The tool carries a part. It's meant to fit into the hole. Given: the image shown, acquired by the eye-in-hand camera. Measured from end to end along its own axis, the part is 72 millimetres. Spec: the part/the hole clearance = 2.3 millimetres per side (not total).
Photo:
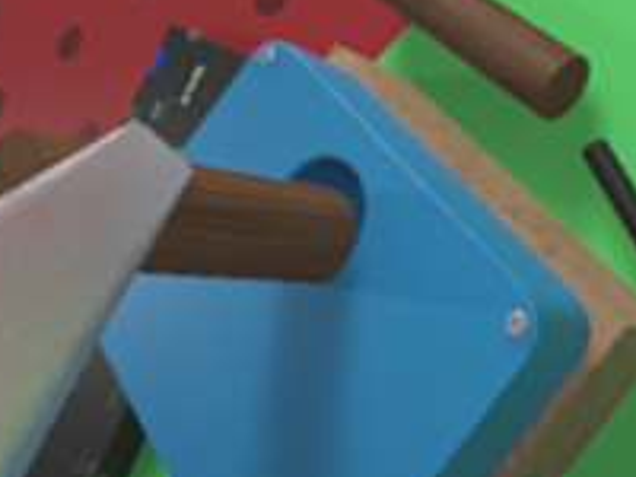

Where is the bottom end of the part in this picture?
(318,235)

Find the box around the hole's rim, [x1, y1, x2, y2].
[274, 158, 362, 272]

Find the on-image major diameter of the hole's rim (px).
115 px

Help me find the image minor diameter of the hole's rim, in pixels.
86 px

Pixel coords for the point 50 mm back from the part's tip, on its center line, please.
(127,210)

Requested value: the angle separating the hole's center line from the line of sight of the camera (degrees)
40°

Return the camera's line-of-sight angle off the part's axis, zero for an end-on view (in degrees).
41°

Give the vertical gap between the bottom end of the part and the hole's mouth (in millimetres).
1 mm

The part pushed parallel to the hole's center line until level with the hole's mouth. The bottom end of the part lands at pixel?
(320,235)

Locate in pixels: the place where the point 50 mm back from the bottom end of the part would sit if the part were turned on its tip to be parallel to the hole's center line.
(136,201)

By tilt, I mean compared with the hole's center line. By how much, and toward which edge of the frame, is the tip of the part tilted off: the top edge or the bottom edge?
2° toward the top edge

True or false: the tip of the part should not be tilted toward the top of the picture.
True

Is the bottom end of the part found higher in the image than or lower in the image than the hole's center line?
lower

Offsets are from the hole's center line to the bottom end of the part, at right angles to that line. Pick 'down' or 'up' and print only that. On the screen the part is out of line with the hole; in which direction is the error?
down

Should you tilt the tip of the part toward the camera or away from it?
away

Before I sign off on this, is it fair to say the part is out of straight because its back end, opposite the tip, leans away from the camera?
Yes

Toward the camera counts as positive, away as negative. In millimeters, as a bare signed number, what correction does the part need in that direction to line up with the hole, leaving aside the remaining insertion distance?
-2

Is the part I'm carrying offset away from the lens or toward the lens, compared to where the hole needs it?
It's offset toward the lens.

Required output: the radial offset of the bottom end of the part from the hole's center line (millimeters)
5 mm
